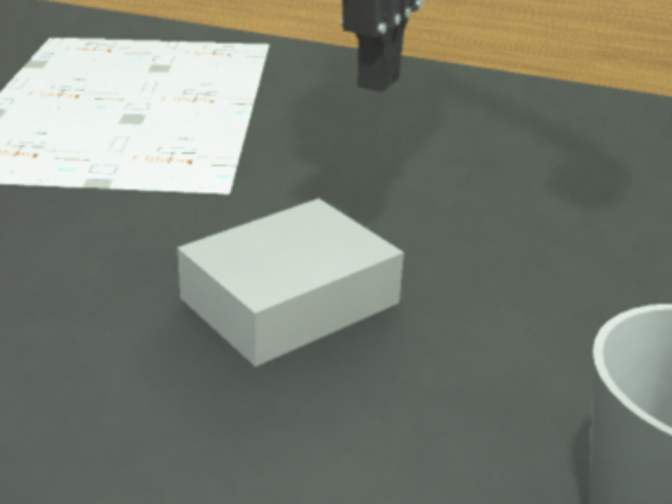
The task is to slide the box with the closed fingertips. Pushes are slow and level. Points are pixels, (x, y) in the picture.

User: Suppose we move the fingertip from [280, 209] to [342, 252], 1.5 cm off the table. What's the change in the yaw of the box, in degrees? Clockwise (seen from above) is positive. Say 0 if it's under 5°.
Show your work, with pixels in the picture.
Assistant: In the picture, it goes mostly right.
The center of mass is at [289, 275].
The push's line passes above the center of mass.
Pushing right, above the center of mass, turns it clockwise.
Answer: 31
